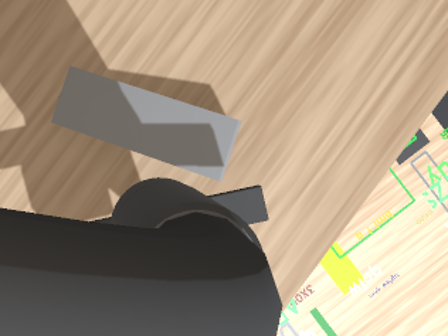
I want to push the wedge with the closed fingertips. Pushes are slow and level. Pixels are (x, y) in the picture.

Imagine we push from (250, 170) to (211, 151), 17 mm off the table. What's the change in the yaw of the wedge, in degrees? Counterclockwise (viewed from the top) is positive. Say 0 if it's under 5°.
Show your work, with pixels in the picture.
In the picture, it goes mostly left.
The center of mass is at (164, 129).
The push's line passes through the center of mass.
Pushing left, through the center of mass, slides it with almost no turn.
Answer: 0
